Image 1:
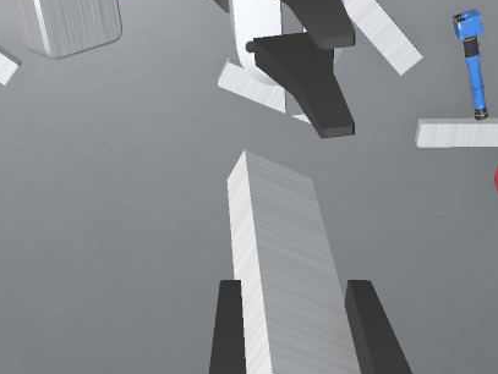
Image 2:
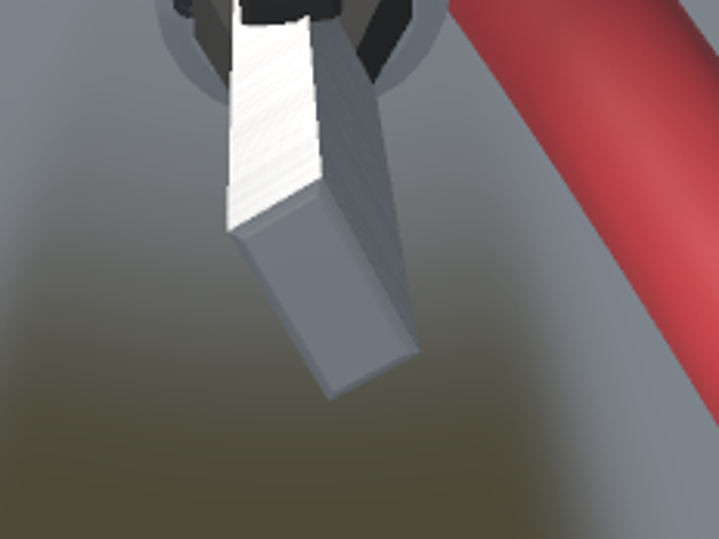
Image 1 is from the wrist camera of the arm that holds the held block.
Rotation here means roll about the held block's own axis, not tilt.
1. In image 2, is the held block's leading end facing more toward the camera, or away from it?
Toward

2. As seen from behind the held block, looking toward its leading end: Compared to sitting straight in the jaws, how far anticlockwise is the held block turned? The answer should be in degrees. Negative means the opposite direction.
-26
